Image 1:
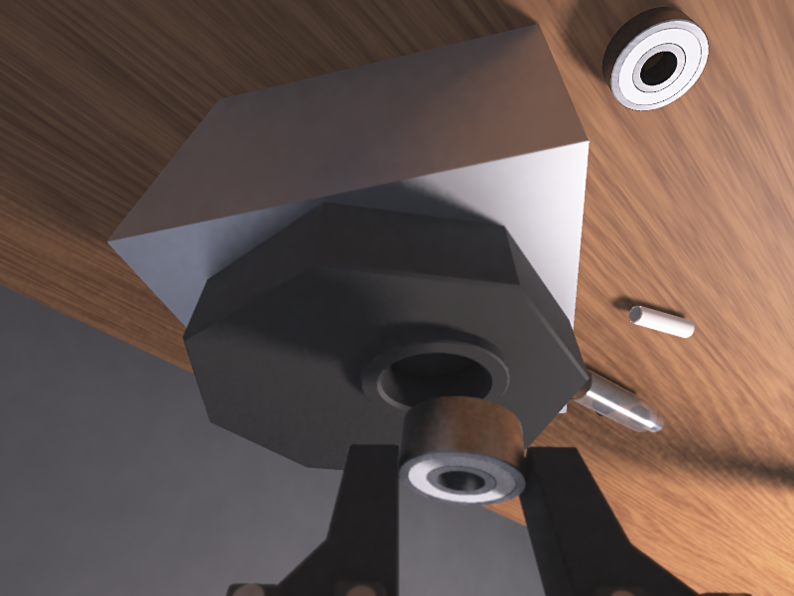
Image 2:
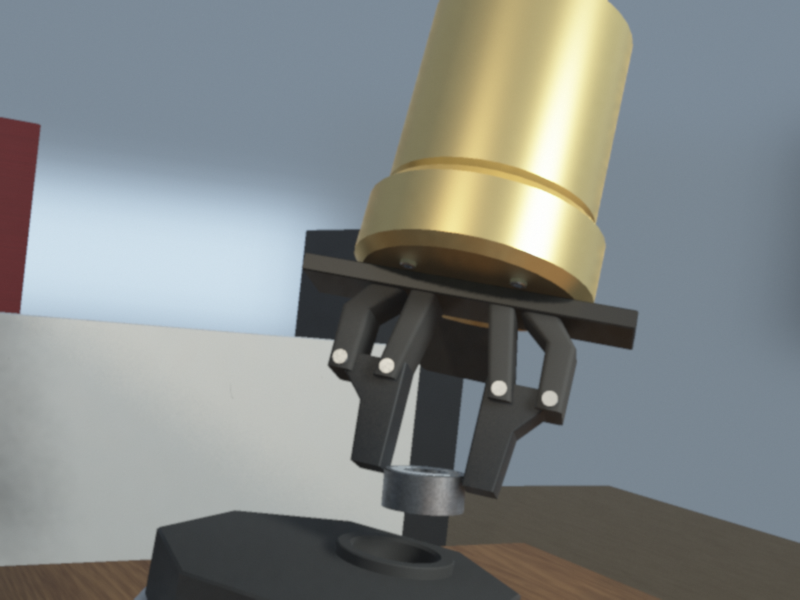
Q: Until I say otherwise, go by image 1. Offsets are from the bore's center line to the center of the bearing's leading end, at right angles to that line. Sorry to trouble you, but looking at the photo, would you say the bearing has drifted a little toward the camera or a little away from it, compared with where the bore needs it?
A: toward
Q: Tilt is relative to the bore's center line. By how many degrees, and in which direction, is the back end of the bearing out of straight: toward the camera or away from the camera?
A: 2°, toward the camera
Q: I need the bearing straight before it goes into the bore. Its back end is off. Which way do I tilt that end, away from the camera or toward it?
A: Away from the camera.
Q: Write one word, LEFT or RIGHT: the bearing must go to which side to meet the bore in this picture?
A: LEFT
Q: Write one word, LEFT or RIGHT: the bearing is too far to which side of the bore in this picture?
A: RIGHT
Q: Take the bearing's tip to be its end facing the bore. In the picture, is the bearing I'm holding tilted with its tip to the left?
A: No
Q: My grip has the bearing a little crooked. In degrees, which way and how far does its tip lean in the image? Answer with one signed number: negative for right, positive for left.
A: -6°
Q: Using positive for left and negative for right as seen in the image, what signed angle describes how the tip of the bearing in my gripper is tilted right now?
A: -6°
